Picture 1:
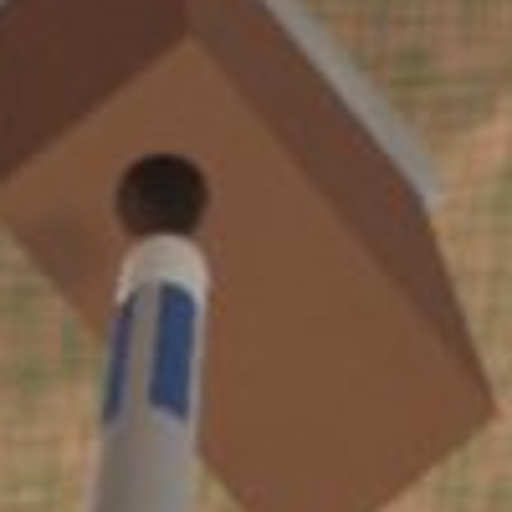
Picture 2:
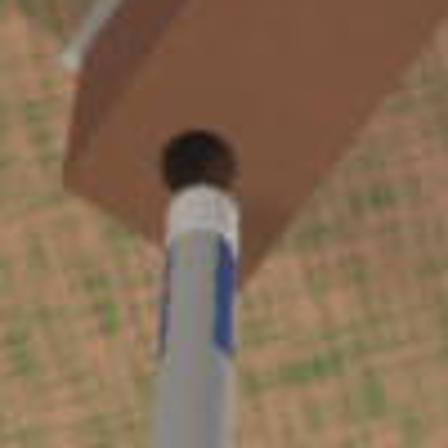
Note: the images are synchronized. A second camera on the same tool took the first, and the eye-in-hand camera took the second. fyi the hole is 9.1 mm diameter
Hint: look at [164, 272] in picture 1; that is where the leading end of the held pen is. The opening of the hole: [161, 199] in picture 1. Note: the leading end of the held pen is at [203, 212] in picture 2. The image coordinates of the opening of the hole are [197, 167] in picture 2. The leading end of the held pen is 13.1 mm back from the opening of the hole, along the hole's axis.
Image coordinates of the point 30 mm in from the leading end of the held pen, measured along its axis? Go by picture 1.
[146, 440]
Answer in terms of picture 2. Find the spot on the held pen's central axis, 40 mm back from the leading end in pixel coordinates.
[192, 418]
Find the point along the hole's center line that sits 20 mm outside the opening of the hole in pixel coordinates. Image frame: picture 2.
[197, 234]
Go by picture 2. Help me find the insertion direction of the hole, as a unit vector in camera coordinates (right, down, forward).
[-0.04, -0.52, 0.86]
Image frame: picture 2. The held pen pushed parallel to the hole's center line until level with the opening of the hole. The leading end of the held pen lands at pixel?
[203, 169]
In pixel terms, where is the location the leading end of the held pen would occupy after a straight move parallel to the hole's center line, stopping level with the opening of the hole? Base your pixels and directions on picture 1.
[156, 204]
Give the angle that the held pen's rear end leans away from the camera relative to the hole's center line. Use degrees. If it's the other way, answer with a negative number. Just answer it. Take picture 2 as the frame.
7
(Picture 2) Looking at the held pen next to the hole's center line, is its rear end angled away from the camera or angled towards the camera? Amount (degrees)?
away, 7°
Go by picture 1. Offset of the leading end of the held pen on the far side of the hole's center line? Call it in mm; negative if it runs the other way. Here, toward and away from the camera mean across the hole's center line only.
0
